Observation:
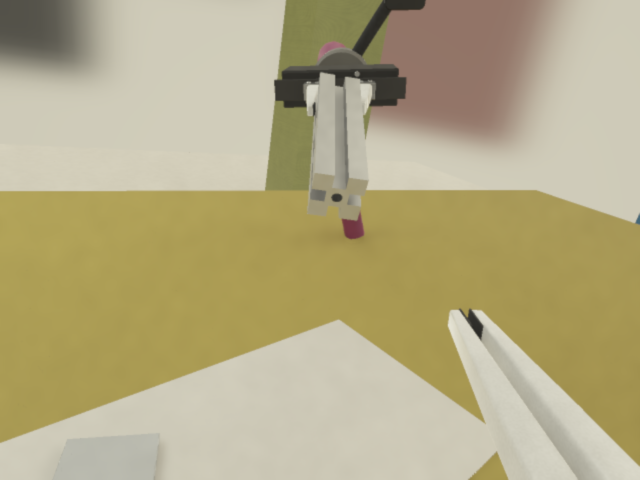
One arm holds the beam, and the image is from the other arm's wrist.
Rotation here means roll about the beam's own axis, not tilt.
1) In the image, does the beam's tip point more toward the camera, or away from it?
toward
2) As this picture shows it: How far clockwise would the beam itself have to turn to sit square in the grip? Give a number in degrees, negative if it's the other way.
-11
